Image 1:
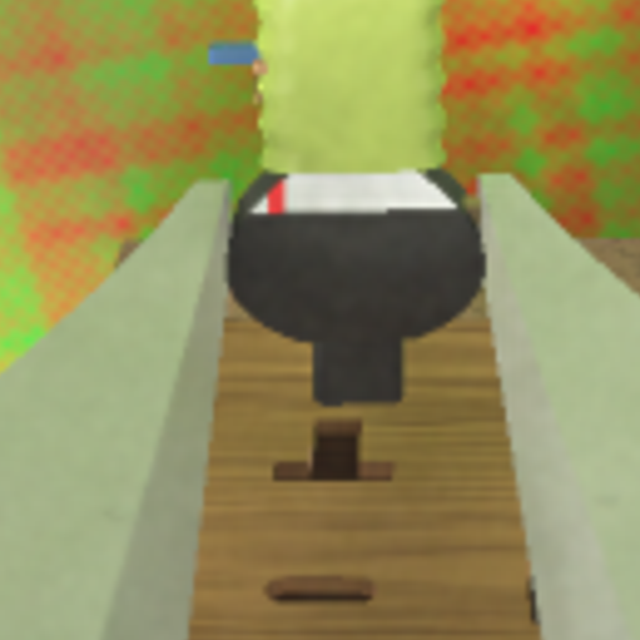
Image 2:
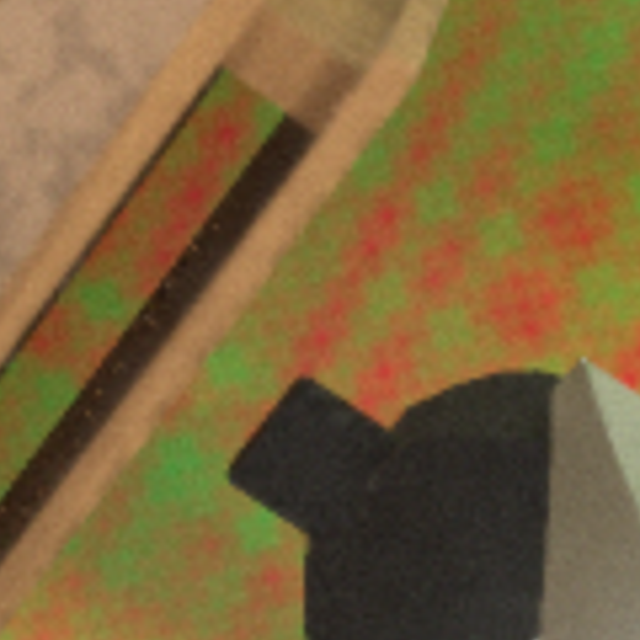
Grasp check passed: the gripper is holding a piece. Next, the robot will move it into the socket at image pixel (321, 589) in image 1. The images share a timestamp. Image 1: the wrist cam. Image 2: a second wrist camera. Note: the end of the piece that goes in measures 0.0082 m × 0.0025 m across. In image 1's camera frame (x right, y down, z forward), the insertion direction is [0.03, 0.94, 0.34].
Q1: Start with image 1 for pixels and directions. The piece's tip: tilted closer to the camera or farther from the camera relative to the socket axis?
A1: Closer
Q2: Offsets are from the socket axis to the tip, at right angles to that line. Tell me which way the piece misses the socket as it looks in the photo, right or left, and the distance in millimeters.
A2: Right, 4 millimeters
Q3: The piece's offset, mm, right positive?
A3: 4 mm
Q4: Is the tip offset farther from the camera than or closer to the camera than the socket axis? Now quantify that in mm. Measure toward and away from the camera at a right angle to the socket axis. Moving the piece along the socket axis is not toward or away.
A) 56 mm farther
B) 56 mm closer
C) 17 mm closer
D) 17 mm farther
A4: D
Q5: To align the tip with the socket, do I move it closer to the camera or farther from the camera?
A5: Closer
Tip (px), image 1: (358, 399)
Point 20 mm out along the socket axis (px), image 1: (313, 377)
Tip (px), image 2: (263, 426)
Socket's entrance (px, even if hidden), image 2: (138, 393)
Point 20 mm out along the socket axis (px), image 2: (445, 616)
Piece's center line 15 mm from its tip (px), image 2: (473, 567)
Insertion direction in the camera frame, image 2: [-0.81, -0.59, 0.05]
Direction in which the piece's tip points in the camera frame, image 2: [-0.83, -0.55, -0.07]
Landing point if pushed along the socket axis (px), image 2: (158, 349)
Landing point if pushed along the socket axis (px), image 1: (360, 473)
